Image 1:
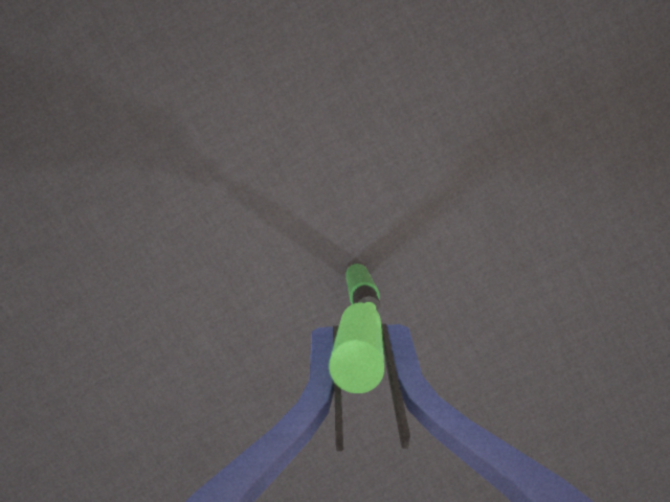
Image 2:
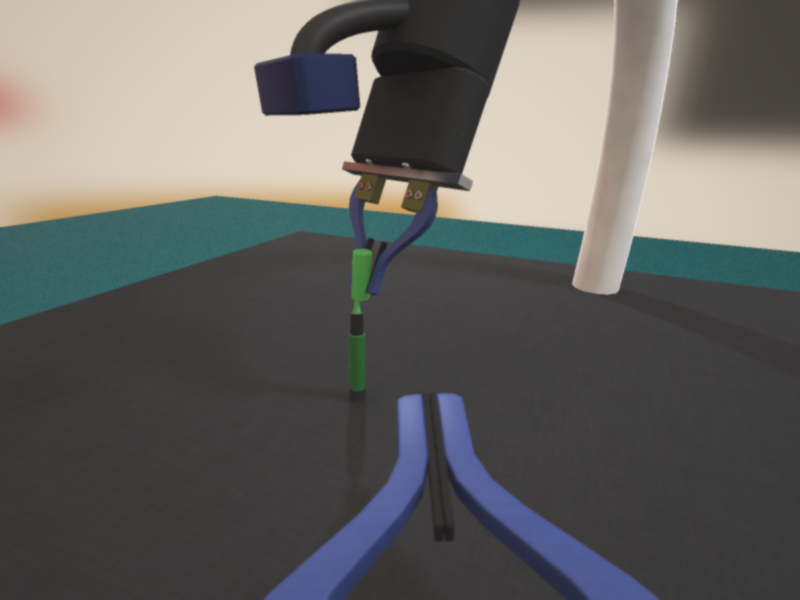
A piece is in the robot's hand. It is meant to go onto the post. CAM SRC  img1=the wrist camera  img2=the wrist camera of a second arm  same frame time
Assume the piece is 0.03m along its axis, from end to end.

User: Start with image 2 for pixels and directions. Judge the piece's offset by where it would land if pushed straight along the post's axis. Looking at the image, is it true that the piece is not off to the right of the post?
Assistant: No
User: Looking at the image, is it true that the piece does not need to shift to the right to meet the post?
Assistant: Yes
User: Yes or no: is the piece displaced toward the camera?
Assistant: Yes
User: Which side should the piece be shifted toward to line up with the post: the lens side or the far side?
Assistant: the far side
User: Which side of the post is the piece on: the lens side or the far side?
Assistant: the lens side
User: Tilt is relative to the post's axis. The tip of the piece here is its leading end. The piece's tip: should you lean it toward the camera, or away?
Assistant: toward
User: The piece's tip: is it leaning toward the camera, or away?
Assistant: away
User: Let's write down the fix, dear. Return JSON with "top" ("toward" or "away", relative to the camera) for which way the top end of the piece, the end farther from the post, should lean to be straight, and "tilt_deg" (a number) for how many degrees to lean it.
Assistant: {"top": "away", "tilt_deg": 5}
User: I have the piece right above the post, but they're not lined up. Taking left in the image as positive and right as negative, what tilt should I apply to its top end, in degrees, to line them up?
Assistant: 3°
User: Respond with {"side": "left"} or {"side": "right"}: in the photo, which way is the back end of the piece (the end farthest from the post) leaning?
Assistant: {"side": "right"}
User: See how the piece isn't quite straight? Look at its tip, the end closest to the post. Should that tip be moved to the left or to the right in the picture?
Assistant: Right
